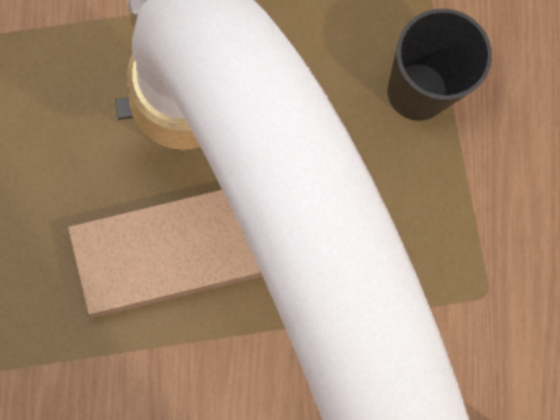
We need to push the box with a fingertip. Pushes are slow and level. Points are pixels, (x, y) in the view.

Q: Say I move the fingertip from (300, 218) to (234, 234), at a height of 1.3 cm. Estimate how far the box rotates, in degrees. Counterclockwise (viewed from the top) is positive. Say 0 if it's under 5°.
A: 0
